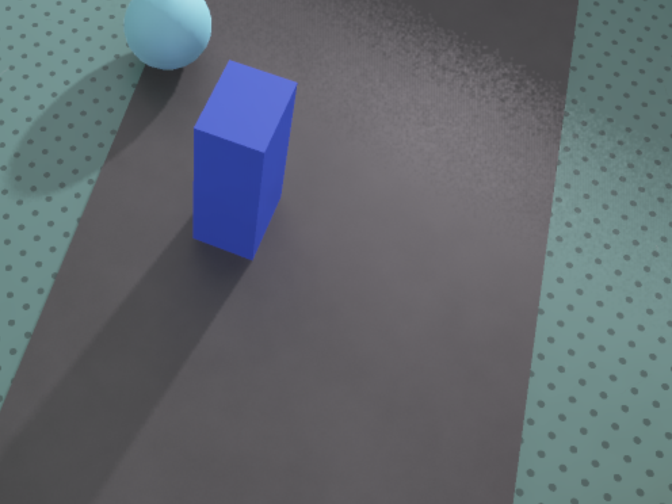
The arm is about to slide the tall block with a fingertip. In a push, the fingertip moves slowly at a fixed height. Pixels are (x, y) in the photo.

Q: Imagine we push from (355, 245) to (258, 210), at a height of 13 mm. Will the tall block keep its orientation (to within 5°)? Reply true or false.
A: true
